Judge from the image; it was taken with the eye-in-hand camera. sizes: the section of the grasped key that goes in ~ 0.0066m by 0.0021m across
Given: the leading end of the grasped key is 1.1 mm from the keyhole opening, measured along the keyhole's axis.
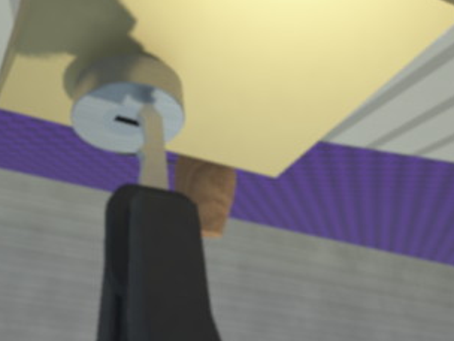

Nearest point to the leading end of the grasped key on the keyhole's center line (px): (127, 124)
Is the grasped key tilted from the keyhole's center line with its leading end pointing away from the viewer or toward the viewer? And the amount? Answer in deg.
1.3° toward
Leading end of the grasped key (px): (147, 106)
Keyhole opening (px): (128, 120)
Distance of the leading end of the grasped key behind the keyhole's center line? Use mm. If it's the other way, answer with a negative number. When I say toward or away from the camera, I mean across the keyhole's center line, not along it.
-7.4
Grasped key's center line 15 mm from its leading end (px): (150, 164)
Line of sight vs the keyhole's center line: 54.5°
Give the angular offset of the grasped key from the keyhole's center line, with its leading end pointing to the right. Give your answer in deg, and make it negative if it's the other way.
-2.0
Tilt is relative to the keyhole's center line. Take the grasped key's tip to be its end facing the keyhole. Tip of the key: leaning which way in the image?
Left
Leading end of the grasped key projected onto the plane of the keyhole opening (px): (147, 102)
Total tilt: 2.4°
